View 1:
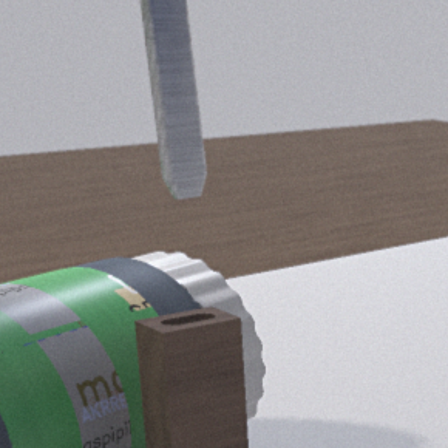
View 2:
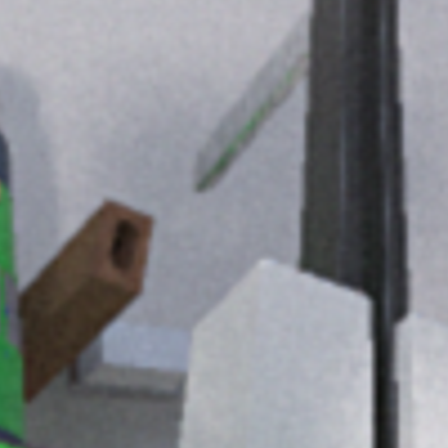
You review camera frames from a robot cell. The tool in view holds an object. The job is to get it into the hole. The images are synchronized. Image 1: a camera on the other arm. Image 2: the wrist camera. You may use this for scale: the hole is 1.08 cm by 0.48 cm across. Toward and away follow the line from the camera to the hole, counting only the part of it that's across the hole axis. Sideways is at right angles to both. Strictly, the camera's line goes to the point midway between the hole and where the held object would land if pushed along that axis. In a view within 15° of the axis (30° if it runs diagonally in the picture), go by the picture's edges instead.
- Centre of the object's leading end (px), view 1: [187, 197]
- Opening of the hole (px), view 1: [188, 319]
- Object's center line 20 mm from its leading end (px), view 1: [173, 85]
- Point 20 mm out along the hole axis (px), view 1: [180, 216]
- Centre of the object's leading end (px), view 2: [198, 179]
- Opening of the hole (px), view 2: [123, 244]
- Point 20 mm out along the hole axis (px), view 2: [177, 189]
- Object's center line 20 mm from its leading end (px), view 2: [249, 113]
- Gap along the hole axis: 23.8 mm
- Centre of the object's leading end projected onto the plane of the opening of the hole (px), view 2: [133, 245]
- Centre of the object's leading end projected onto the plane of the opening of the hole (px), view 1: [196, 320]
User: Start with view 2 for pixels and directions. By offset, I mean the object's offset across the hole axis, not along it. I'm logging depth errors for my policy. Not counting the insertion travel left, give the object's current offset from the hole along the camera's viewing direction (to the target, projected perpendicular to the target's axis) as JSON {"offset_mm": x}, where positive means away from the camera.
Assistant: {"offset_mm": 1.4}
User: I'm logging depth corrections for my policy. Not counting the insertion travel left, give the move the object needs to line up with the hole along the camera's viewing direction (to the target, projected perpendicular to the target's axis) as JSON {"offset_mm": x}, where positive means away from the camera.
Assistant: {"offset_mm": -1.4}
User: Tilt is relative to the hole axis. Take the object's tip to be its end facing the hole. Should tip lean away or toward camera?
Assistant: toward
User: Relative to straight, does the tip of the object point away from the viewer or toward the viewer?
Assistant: away
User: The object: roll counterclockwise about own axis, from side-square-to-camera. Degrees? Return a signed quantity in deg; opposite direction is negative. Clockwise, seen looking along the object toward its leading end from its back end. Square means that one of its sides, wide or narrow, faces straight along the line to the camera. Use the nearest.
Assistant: +33
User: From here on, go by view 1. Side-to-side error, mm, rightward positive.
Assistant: 1.4 mm
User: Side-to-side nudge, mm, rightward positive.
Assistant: -1.4 mm
